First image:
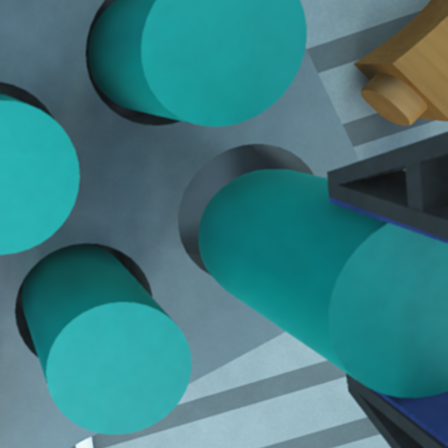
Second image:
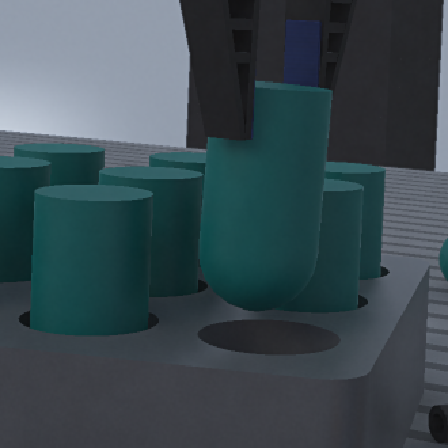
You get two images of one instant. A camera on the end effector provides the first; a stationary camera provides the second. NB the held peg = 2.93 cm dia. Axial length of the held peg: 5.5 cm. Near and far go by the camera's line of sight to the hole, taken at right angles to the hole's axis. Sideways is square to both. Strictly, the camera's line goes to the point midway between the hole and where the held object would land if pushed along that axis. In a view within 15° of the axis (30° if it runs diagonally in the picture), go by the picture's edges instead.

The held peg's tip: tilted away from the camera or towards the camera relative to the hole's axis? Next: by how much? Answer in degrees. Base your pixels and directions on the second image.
0 degrees

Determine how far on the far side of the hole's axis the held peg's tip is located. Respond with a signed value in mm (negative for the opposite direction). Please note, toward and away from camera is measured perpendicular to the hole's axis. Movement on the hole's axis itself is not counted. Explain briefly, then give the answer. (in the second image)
The second image: tip at [253, 308], hole at [269, 336]
The first image: tip at [238, 222], hole at [249, 215]
Let g be the gap along the axis, d the offset away from the second image's camera, and s the offset to the right in the second image
s ≈ -4.2 mm
In the second image it looks 6.5 mm out along the axis: 0.97 g + 0.24 d = 6.5
In the first image it looks -1.1 mm out along the axis: 0.49 g - 0.82 d + 0.3 s = -1.1
Solving: g = 5.9 mm, d = 3.3 mm
=> 3.3

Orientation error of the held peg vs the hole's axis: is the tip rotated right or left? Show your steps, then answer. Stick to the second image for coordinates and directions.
Tip at [253, 308]
50 mm back along its center line: [270, 105]
If it were straight, that would be at [262, 105]
The difference has a component of 8.5 px right
At about 4.1 px/mm, that's 8.5 / 4.1 = 2.1 mm
Its back end leans asin(2.1 / 50) = 2° that way, so its tip points left
=> left
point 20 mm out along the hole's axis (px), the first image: [295, 237]
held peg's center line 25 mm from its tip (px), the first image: [303, 251]
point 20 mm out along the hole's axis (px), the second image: [272, 254]
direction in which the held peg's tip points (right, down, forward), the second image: [-0.09, 1.00, 0.04]
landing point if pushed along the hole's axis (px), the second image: [252, 332]
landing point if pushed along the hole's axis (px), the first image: [227, 217]

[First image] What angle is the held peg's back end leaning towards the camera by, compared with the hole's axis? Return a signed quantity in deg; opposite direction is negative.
-1
